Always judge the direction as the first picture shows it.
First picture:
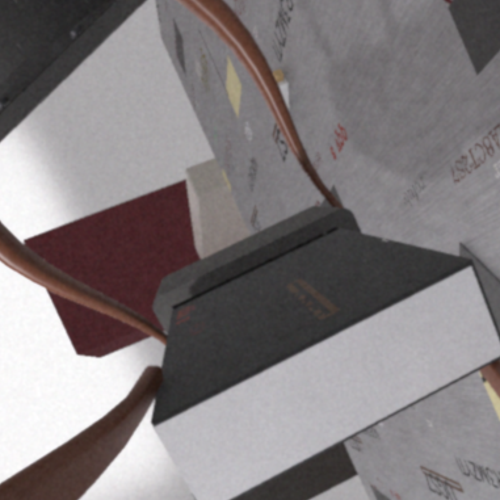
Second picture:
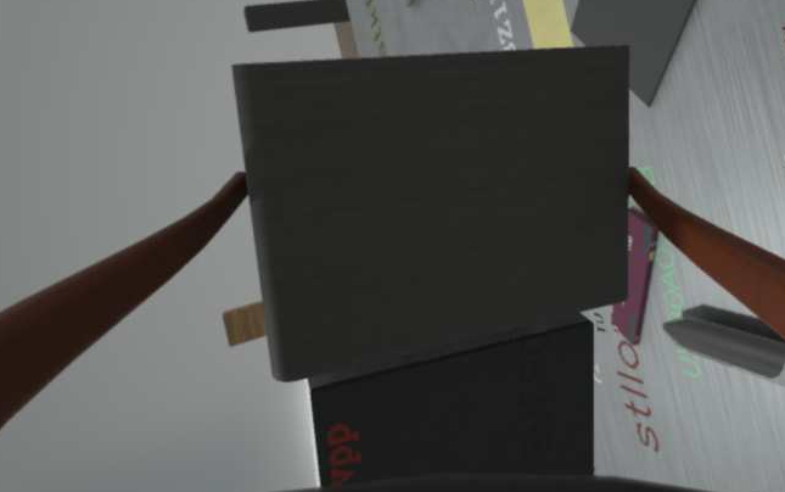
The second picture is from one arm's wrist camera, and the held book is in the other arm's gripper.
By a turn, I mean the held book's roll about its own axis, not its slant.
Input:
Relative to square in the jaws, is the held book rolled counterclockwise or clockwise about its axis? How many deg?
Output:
Counterclockwise, 22 degrees
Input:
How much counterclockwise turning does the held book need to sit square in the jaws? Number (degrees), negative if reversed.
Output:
-22
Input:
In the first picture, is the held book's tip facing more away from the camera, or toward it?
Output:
Away
